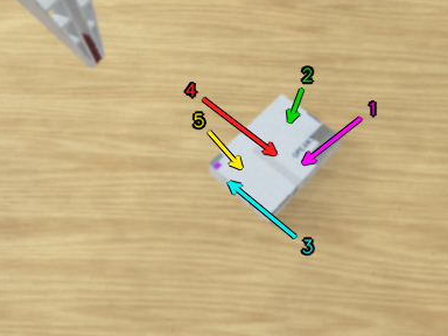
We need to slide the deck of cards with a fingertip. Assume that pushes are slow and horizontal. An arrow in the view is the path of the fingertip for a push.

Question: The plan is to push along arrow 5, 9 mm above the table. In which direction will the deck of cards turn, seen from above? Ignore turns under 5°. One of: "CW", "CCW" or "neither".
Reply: CCW
